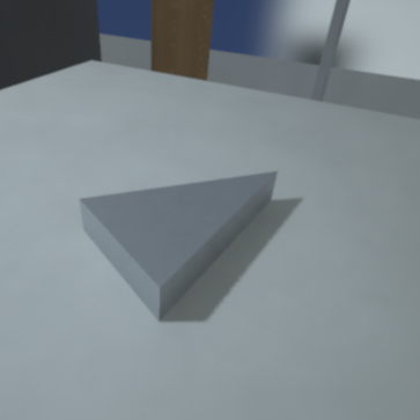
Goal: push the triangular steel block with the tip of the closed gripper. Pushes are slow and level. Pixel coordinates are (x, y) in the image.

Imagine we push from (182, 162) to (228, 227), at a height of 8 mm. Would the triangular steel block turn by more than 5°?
Yes.
